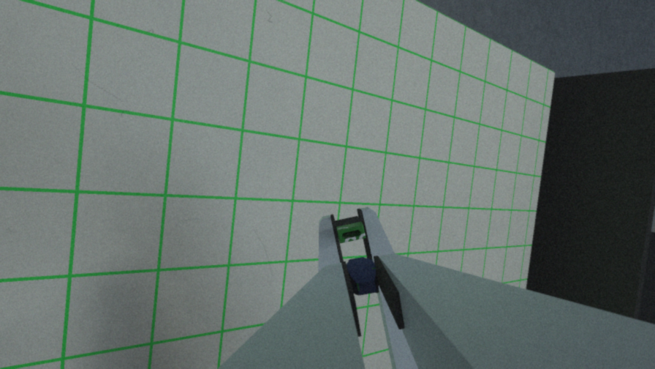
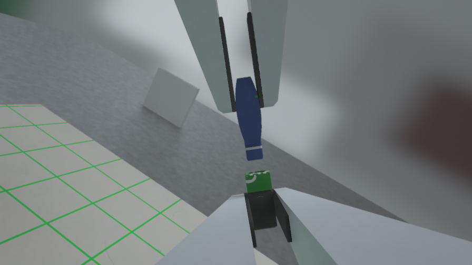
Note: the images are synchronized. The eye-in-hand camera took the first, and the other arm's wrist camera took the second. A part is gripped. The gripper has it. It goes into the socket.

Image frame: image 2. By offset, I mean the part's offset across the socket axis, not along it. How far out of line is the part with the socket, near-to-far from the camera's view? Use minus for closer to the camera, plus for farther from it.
-8.3 mm
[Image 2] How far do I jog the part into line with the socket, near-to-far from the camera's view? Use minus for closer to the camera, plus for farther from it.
+8.3 mm
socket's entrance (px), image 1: [351, 234]
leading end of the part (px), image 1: [356, 259]
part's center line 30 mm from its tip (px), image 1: [366, 286]
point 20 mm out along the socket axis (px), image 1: [356, 246]
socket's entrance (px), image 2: [256, 172]
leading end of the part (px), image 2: [255, 159]
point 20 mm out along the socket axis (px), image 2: [250, 124]
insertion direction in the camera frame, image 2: [0.15, 0.99, 0.09]
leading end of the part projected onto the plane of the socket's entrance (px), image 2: [257, 176]
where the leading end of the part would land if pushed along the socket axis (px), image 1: [354, 255]
